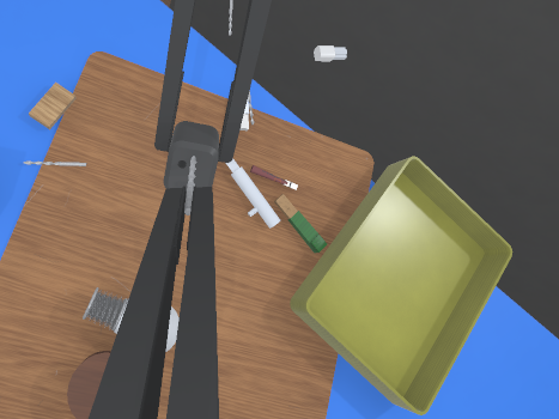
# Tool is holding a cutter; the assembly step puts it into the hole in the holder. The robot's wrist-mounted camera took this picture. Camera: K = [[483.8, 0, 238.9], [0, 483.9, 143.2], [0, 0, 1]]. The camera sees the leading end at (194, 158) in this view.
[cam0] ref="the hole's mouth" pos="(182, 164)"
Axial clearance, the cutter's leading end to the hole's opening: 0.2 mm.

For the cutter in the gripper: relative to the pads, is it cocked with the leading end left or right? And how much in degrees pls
1 deg left
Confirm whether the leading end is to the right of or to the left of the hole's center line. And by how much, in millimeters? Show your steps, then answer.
Leading end at (194, 158), hole at (182, 164)
Gap along the axis ≈ 0.2 mm
Pushed straight in, it lands at (194, 158)
Its miss has a component of 10.9 px right
Scale that way ≈ 2.14 px/mm
Offset = 10.9 / 2.14 = 5.1 mm
So: 5.1 mm right
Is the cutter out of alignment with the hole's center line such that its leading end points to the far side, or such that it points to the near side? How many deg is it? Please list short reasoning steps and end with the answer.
If it were straight, the cutter would be seen about 26° from end-on
It's seen about 24° from end-on
Its rear end leans 26 - 24 = 2° to the near side, so its leading end points to the far side
So: 2 deg to the far side
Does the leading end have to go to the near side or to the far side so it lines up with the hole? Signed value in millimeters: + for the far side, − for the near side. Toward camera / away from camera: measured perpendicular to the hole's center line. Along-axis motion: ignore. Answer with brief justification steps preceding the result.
Leading end at (194, 158), hole at (182, 164)
Gap along the axis ≈ 0.2 mm
Pushed straight in, it lands at (194, 158)
Its miss has a component of 7.6 px to the near side
Scale that way ≈ 1.92 px/mm
Offset = 7.6 / 1.92 = 4.0 mm
So: 4.0
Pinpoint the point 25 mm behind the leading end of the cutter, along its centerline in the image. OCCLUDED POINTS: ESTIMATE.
(191, 182)
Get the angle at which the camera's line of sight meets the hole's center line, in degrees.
26
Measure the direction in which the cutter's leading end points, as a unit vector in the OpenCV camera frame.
[-0.04, -0.37, 0.93]
